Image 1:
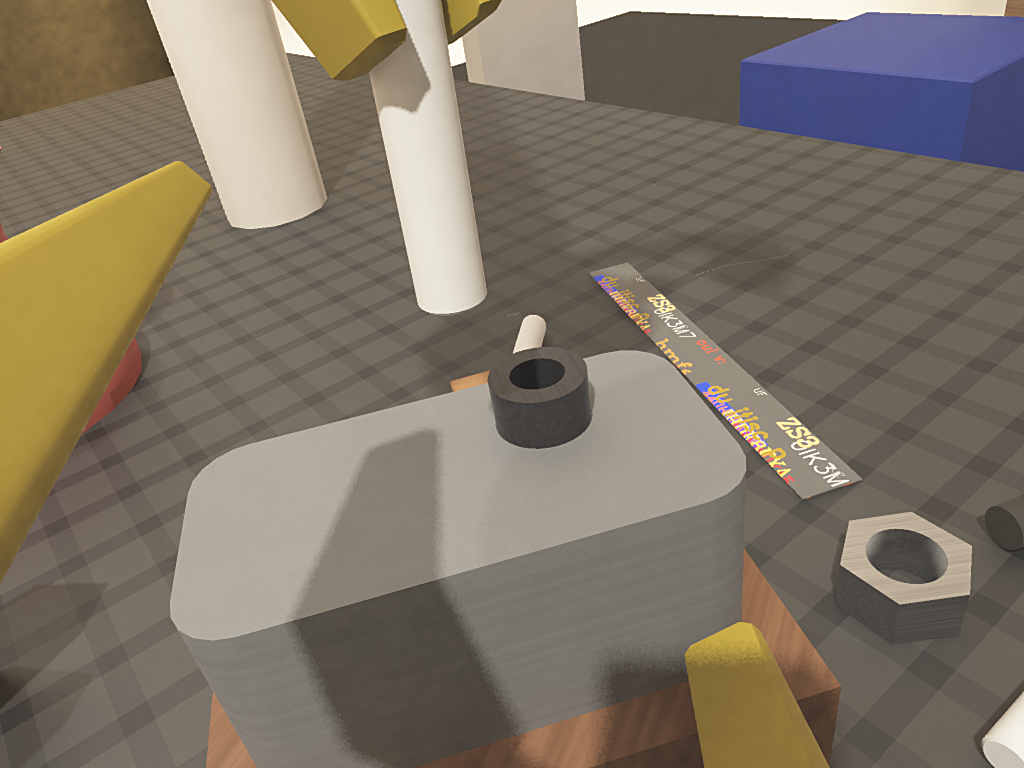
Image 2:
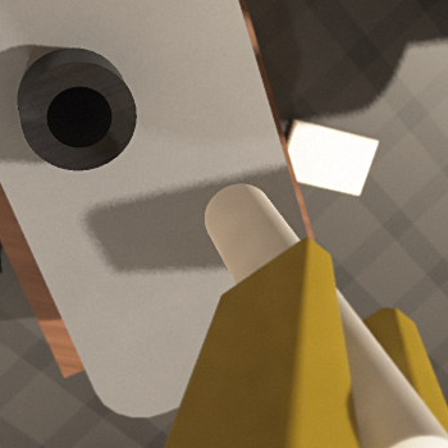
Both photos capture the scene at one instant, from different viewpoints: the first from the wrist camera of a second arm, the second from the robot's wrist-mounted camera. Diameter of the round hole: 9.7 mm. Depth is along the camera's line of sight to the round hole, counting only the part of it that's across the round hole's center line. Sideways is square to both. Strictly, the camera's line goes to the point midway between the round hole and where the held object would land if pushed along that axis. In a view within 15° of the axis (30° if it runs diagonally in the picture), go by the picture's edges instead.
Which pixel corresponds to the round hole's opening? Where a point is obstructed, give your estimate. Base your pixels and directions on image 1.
(537, 373)
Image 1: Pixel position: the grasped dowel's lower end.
(453, 301)
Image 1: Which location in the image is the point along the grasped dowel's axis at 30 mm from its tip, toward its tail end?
(410, 71)
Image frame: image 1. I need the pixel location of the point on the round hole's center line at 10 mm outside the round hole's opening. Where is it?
(529, 323)
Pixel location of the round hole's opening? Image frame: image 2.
(79, 117)
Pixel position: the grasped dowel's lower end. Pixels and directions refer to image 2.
(237, 214)
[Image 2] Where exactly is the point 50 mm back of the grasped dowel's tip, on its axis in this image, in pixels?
(364, 410)
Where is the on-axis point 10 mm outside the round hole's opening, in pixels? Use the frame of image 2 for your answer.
(87, 137)
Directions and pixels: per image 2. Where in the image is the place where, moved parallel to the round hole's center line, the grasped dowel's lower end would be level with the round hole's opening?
(198, 157)
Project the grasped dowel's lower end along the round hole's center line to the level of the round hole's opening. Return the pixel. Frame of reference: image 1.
(482, 443)
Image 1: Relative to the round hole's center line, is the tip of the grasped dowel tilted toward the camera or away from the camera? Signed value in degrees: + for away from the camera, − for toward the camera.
-1
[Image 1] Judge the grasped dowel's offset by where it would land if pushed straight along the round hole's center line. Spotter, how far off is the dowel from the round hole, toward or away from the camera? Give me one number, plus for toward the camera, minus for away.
+17 mm
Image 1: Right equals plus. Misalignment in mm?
-11 mm
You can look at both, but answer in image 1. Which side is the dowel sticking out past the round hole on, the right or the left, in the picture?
left
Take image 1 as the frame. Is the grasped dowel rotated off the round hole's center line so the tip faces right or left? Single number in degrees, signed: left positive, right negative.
1
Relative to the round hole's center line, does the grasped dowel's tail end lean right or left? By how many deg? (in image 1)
right, 1 degree
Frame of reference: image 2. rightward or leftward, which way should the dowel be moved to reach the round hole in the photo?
leftward
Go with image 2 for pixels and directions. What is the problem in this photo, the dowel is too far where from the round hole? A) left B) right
B
